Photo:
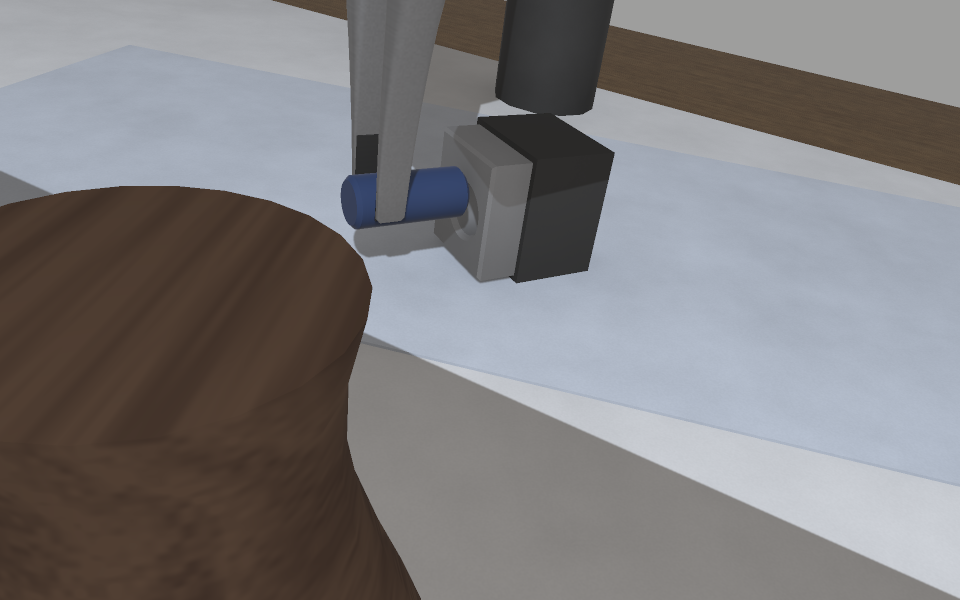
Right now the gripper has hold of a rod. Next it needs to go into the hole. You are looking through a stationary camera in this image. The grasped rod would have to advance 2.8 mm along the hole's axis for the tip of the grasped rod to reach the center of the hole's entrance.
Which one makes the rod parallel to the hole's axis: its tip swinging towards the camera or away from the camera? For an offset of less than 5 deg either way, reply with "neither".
neither

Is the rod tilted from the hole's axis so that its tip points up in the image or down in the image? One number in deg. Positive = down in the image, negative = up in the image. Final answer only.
0

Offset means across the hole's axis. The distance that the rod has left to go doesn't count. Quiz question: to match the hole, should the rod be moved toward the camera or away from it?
Away from it

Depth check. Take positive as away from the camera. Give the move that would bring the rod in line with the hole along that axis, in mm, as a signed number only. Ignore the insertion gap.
+4

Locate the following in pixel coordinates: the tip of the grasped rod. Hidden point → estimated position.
[459, 191]

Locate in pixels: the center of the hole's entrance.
[463, 210]

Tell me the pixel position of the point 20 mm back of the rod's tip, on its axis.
[412, 196]

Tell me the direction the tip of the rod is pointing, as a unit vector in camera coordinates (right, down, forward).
[0.87, -0.16, 0.47]

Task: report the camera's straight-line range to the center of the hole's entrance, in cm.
30.6 cm

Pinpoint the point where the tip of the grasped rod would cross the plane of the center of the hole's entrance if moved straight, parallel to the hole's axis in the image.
[465, 190]

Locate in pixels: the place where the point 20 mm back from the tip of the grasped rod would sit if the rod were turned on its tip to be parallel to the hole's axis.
[412, 196]
